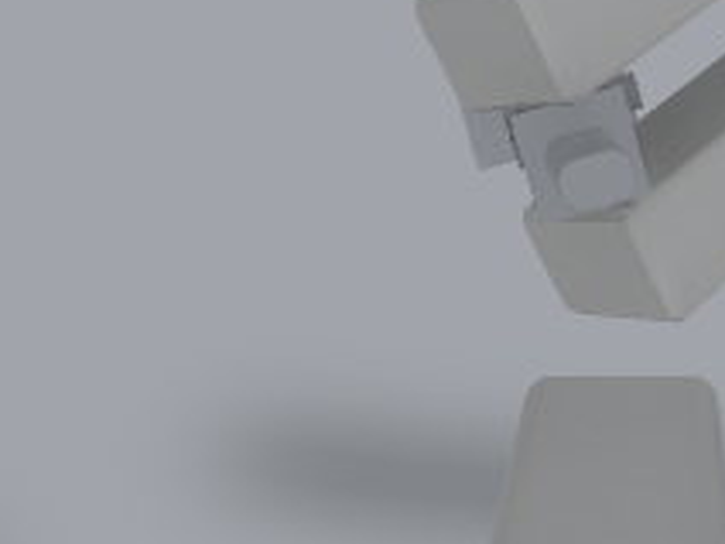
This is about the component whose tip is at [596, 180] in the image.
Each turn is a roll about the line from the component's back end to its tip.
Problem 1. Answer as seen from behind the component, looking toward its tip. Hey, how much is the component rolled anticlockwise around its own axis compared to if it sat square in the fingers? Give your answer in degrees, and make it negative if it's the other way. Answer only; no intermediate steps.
10
